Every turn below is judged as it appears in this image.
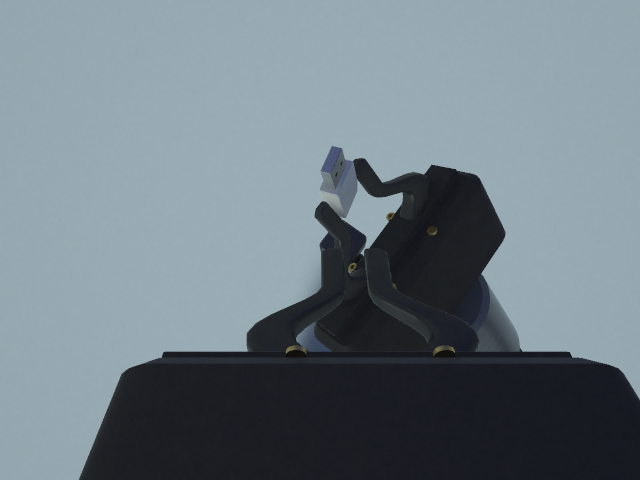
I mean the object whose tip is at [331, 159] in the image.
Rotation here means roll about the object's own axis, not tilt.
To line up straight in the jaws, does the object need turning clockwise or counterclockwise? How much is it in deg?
Clockwise, 15°

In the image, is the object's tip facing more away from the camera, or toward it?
Toward
